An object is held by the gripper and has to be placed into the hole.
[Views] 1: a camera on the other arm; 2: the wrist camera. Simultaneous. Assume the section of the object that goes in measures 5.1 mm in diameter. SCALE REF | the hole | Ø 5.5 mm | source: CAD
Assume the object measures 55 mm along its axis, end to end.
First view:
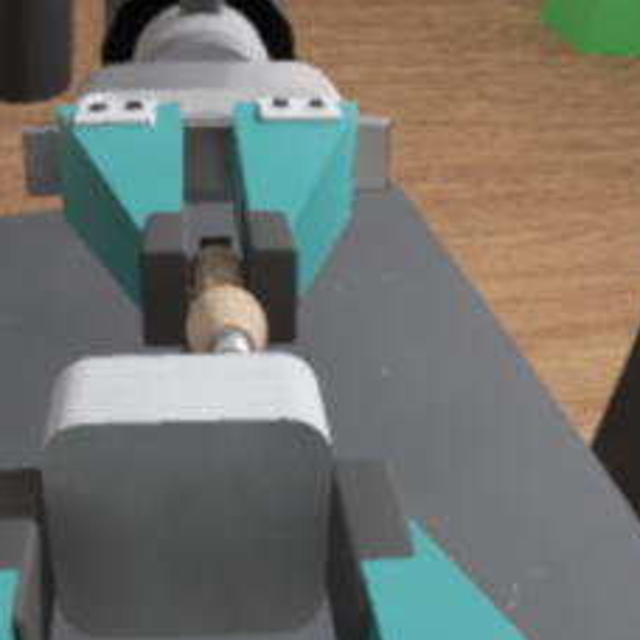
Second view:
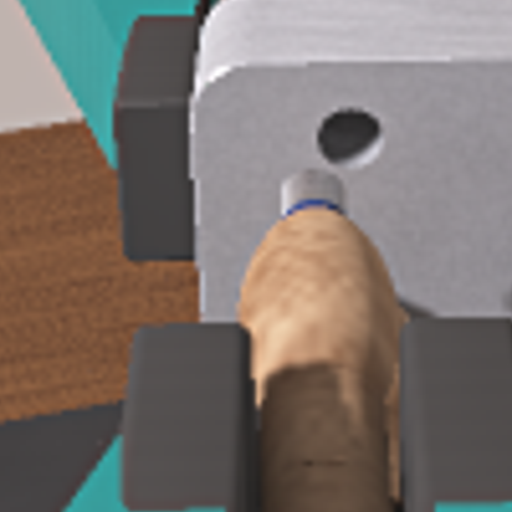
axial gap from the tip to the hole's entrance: 10.6 mm
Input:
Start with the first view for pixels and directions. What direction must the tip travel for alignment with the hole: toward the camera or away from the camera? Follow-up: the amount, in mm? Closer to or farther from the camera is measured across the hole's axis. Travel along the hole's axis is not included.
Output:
away, 0.2 mm
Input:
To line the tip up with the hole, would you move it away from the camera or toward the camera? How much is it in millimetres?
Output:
away, 0.2 mm
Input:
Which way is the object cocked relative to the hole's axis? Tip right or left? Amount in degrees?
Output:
right, 1.4°
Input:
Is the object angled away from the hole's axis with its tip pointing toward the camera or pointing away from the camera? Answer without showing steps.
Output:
toward
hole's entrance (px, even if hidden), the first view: [211, 405]
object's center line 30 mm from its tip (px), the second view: [324, 458]
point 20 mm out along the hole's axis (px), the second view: [356, 256]
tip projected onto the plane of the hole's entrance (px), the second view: [312, 134]
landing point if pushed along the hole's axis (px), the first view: [236, 401]
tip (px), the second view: [313, 194]
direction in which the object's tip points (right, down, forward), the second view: [-0.07, -0.61, 0.79]
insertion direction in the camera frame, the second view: [-0.05, -0.49, 0.87]
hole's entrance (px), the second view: [350, 138]
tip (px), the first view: [232, 363]
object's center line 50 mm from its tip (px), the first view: [216, 273]
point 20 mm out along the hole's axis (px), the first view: [207, 336]
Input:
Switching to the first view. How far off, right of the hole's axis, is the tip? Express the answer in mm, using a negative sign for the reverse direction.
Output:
3.1
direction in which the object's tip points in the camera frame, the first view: [0.05, 0.38, -0.92]
